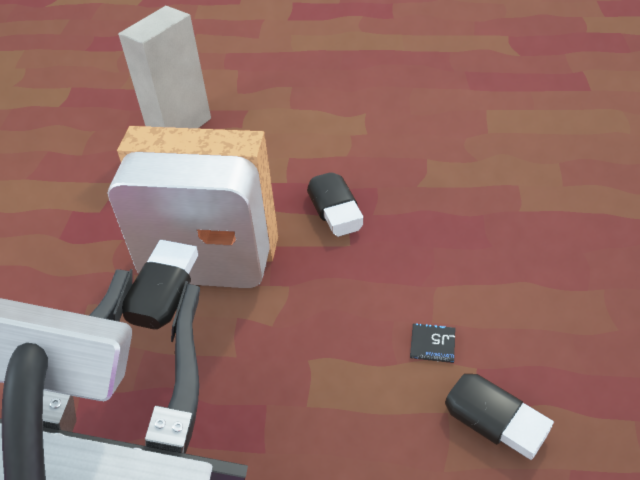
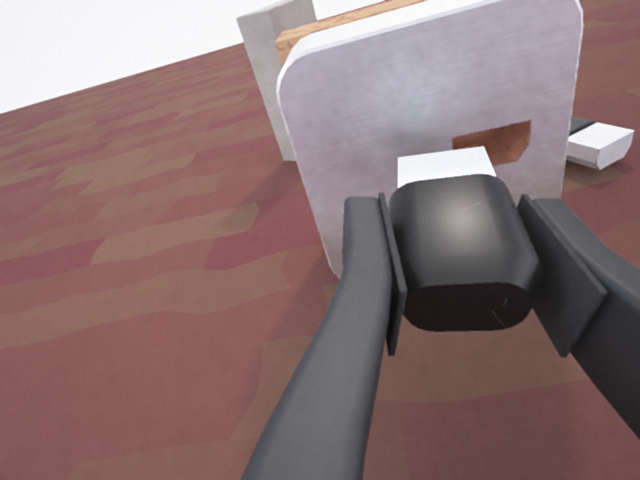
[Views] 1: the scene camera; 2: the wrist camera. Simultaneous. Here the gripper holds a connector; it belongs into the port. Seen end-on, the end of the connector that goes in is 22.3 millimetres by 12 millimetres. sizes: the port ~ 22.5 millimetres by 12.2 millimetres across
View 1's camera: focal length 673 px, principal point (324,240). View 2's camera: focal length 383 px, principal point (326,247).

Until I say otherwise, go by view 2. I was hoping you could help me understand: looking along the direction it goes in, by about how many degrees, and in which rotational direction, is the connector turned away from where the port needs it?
2° clockwise
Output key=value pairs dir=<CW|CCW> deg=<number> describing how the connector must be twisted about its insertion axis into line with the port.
dir=CCW deg=2
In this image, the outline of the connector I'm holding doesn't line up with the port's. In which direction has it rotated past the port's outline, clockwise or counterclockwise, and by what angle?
Clockwise, 2°.
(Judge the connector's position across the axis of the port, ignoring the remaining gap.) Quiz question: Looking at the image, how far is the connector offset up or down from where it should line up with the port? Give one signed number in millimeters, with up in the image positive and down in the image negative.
-1.0 mm
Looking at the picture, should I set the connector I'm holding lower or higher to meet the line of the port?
higher
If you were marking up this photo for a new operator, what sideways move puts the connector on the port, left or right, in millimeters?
Right, 18.3 mm
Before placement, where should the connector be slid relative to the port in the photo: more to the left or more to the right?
It should be slid more to the right.
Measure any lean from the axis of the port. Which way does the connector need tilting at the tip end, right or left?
Left
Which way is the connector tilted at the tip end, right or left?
Right
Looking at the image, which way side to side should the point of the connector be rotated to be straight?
Left
